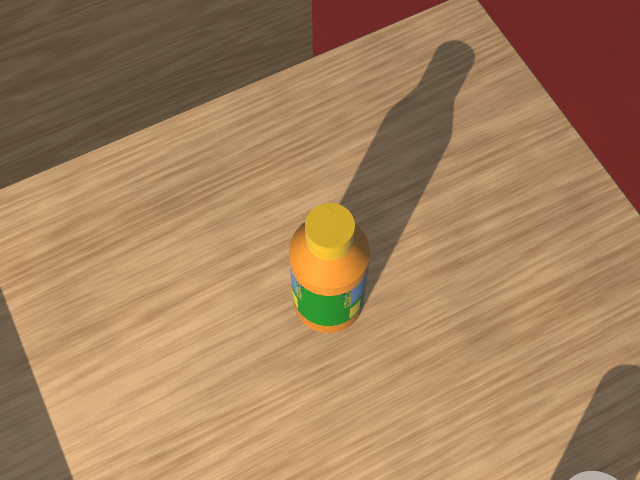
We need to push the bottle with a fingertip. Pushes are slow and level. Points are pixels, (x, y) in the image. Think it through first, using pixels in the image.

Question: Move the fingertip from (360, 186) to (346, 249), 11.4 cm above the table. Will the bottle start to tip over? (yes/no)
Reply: Center of mass: (328, 271)
The push is 11.4 cm up, and the edge of the base is 2.4 cm past the center of mass.
Tipping takes table friction over about 0.2, and most tables have more.
Answer: yes
